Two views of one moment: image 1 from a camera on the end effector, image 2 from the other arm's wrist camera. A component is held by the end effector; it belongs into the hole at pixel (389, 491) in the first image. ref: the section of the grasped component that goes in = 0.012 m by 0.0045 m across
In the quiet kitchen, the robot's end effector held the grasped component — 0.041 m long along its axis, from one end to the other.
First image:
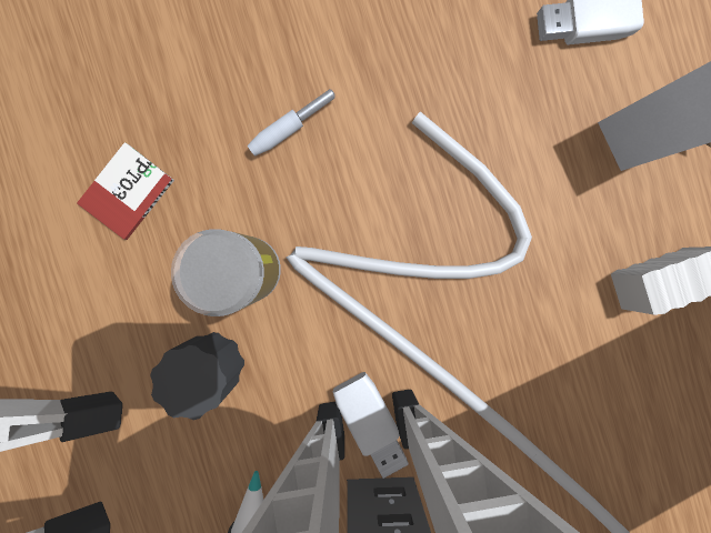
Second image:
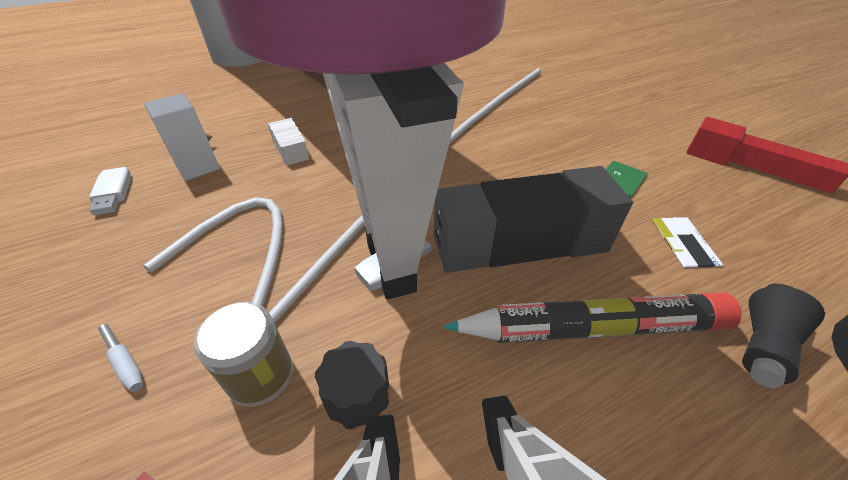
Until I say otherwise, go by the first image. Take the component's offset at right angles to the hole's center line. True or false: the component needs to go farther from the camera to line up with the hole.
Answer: False
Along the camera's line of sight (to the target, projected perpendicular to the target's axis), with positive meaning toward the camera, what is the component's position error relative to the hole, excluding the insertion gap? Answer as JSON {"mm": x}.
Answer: {"mm": -4.6}
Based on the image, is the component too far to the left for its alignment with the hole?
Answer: No
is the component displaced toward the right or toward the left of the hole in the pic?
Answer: toward the right
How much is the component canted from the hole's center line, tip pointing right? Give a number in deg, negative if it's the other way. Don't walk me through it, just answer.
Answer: 27.2
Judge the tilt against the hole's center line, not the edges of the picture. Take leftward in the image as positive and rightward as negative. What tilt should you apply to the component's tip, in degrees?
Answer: 27.2°
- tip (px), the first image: (395, 468)
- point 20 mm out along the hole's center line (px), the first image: (389, 442)
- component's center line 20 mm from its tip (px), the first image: (372, 426)
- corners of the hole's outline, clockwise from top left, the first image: (373, 487), (404, 486), (406, 496), (374, 497)
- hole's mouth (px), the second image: (438, 238)
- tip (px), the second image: (425, 242)
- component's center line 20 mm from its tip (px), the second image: (395, 259)
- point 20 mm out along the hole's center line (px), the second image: (401, 243)
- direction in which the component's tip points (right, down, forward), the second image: [0.78, -0.46, 0.41]
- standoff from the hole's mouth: 6.6 mm
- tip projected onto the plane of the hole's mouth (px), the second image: (436, 240)
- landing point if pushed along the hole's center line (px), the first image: (395, 484)
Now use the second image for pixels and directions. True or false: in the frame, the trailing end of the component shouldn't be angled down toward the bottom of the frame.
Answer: True
